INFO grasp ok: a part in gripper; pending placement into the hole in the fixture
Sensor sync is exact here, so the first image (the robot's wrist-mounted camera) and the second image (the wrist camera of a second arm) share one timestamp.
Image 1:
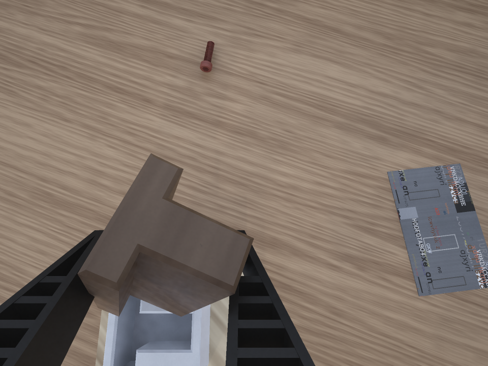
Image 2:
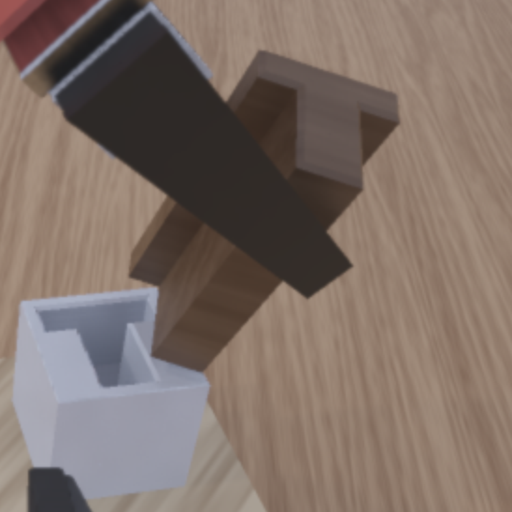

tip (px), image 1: (153,285)
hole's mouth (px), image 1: (153,331)
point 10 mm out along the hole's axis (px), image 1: (147,334)
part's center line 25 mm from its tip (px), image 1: (159,276)
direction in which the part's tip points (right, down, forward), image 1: [-0.32, 0.41, 0.86]
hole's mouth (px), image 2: (110,340)
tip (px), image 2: (179,317)
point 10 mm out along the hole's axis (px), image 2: (115,313)
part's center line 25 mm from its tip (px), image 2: (218,267)
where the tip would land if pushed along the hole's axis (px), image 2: (176,333)
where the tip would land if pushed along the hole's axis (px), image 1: (156,285)

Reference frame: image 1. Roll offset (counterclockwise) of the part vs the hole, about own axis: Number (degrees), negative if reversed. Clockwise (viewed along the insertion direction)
-21

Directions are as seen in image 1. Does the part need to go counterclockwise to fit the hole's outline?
Yes

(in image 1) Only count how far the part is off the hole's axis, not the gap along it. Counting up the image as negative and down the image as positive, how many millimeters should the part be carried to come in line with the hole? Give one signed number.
+19 mm

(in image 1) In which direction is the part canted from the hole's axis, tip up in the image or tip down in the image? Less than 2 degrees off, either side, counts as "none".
down

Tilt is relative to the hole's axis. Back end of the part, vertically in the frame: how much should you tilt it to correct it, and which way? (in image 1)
8°, down

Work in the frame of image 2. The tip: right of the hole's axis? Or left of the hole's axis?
right

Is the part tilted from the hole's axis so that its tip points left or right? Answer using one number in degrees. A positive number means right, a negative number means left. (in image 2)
-15
